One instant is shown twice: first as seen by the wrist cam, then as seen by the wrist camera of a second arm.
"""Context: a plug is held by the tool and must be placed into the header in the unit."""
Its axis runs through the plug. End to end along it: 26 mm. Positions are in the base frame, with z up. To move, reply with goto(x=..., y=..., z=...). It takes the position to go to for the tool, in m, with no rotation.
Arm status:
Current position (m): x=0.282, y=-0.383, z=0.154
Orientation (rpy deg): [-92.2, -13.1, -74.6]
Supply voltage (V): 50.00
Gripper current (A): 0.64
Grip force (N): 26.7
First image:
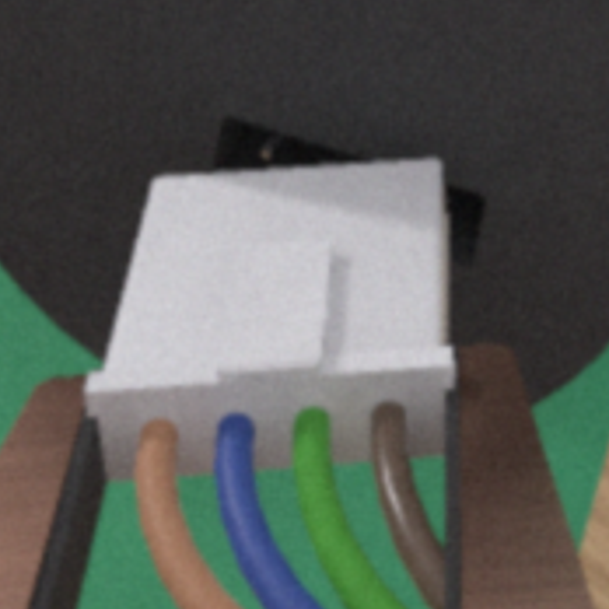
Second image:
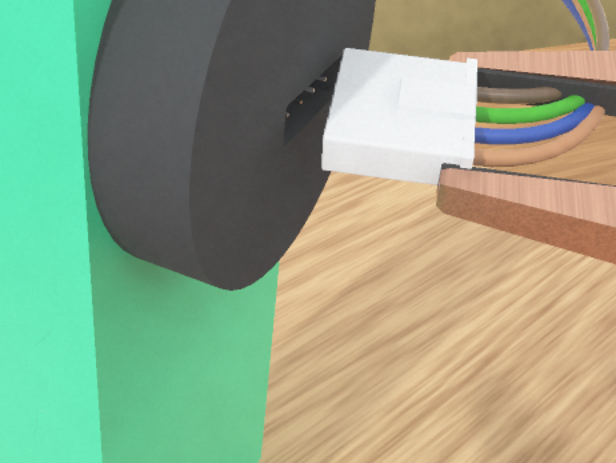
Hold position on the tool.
goto(x=0.282, y=-0.383, z=0.154)
